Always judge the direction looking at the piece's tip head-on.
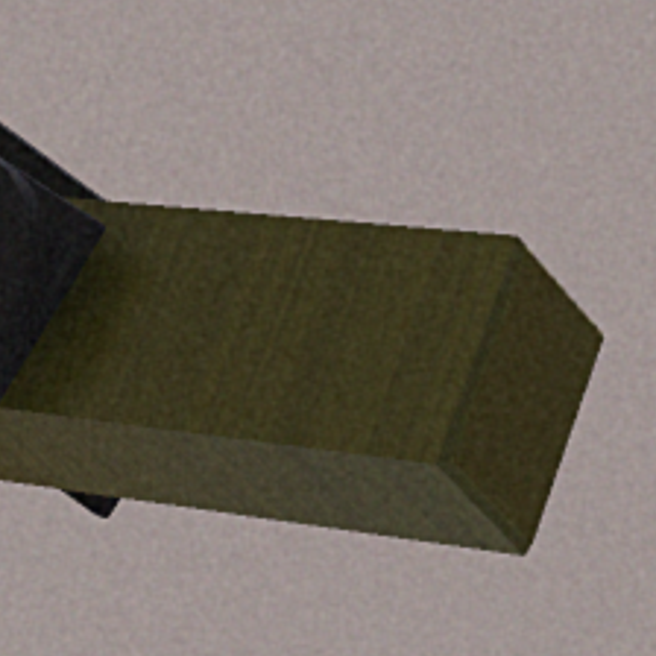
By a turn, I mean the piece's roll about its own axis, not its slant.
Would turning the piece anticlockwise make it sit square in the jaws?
Yes

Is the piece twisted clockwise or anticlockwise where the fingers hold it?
Clockwise

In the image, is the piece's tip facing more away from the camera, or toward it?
Toward
